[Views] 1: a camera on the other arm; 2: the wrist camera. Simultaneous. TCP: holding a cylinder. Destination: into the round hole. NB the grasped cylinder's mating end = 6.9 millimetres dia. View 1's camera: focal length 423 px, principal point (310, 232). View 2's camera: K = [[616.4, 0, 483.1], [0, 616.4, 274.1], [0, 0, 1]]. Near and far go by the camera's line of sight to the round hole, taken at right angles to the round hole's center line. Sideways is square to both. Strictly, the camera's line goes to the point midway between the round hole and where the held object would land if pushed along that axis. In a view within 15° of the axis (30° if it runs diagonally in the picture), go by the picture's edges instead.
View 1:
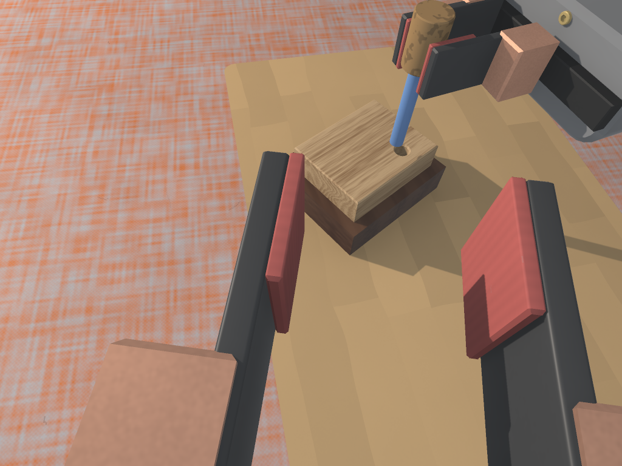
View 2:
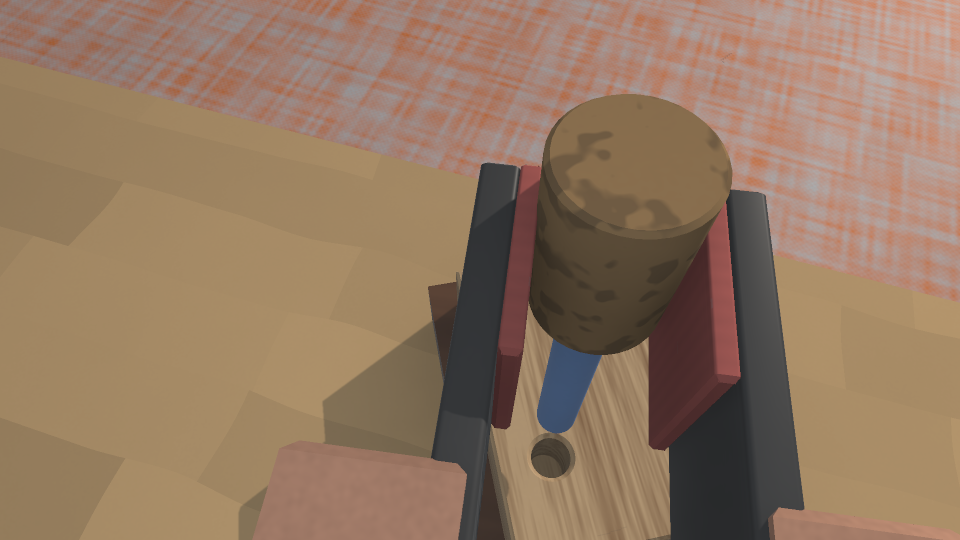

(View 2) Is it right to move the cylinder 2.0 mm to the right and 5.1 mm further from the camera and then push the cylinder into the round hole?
No. That move goes the wrong way. Shift the cylinder 2.0 mm to the right and 5.1 mm nearer to the camera. Then slide it straight in.
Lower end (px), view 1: (396, 141)
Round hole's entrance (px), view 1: (402, 149)
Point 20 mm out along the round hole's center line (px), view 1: (410, 121)
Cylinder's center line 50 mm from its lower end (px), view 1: (421, 56)
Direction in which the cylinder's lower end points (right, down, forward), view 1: [-0.04, 0.52, 0.85]
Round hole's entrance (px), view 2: (551, 456)
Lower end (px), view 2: (556, 414)
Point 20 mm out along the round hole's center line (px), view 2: (564, 425)
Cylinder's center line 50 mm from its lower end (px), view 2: (600, 273)
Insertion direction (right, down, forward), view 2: [-0.01, 0.50, 0.86]
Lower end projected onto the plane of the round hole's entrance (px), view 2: (551, 427)
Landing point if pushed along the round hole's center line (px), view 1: (393, 153)
